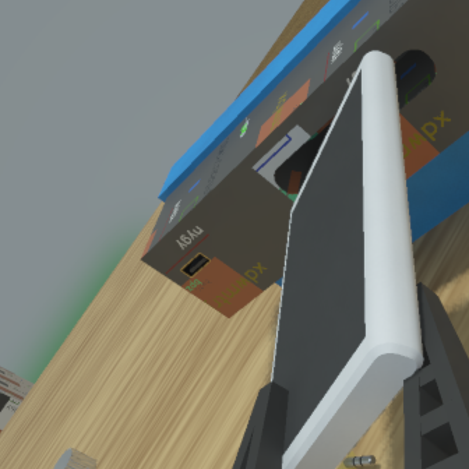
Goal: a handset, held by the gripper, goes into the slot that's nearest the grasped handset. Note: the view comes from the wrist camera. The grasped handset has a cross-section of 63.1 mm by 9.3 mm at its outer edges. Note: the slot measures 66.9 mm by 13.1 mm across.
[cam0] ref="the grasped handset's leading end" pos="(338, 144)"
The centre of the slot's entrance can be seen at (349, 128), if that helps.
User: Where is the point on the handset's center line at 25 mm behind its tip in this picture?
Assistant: (336, 191)
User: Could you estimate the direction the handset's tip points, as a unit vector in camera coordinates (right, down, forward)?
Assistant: [0.01, -0.70, 0.72]
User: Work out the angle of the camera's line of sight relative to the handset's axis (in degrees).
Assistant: 31°
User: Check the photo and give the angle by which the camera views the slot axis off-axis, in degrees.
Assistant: 28°
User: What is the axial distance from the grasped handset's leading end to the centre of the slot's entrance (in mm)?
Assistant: 13.5 mm
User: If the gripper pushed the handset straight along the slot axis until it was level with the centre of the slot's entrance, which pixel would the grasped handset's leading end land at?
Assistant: (340, 122)
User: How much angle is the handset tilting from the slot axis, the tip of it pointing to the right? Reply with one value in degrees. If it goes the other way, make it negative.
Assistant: -2
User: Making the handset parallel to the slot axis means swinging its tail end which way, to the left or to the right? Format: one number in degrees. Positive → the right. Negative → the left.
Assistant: -2
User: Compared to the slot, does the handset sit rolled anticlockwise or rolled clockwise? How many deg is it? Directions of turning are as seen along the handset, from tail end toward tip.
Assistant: Anticlockwise, 21°
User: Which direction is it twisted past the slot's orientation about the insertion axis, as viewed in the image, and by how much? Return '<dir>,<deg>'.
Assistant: counterclockwise,21
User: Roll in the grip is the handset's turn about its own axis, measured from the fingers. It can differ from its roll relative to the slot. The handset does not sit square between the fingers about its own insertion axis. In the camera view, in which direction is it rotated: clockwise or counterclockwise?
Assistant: Counterclockwise
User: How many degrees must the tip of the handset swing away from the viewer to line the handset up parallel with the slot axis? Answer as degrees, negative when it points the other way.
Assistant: 2
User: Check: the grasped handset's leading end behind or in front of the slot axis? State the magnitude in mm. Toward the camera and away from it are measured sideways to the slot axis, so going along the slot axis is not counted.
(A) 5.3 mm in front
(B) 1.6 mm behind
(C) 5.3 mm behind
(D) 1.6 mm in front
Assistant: D
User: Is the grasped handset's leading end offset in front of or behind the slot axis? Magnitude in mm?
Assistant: In front, 1.6 mm
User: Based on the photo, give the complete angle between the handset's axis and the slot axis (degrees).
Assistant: 2°
